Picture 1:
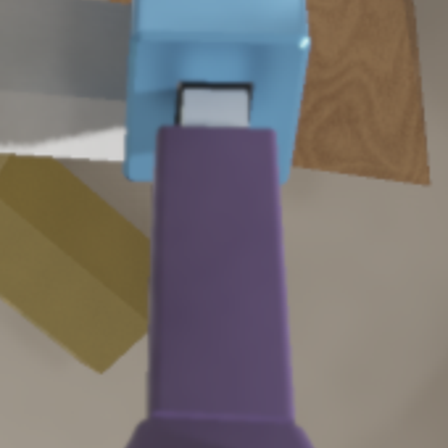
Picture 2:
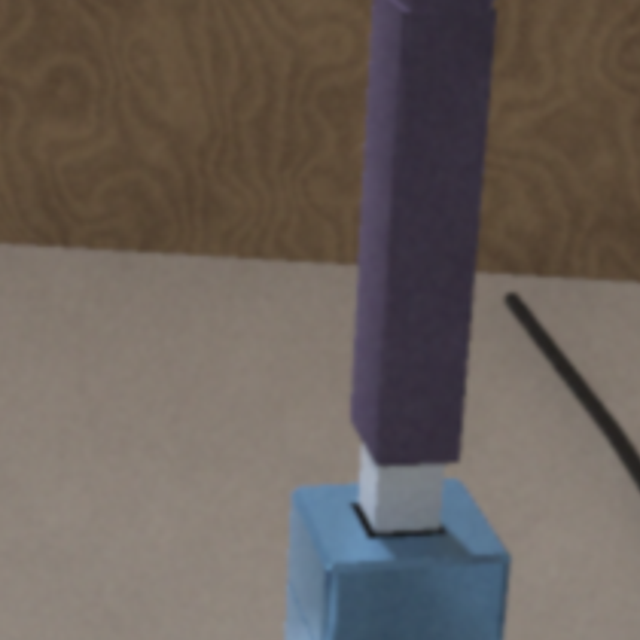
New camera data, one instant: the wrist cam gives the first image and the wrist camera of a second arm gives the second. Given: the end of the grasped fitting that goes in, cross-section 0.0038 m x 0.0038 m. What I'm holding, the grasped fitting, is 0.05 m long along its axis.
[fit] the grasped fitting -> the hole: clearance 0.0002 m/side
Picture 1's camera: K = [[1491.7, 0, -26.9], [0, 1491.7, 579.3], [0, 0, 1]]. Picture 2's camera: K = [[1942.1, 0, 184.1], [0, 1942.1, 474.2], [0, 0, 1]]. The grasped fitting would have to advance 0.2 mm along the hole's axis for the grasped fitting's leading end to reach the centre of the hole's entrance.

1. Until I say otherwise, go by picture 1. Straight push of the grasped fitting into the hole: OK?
Yes. It's lined up and straight, so guide it straight in.
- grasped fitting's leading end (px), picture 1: (212, 116)
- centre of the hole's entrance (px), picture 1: (212, 115)
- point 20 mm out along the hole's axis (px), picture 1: (216, 326)
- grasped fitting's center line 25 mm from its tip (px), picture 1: (217, 392)
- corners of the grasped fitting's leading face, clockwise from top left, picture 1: (184, 88), (246, 89), (239, 144), (179, 142)
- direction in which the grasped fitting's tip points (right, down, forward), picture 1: [0.09, -0.76, 0.64]
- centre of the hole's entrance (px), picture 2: (398, 518)
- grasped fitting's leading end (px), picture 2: (398, 516)
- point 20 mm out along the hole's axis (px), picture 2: (421, 176)
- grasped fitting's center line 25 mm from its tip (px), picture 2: (428, 78)
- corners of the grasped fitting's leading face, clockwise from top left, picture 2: (358, 503), (422, 500), (439, 529), (373, 532)
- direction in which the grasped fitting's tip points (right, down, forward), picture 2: [-0.01, 0.91, 0.42]
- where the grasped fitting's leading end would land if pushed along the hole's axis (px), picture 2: (398, 518)
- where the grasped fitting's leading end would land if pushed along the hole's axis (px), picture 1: (212, 115)
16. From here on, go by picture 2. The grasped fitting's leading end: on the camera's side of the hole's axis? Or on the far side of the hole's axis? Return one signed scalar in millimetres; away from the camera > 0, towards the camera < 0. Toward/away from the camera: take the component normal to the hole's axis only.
0.0
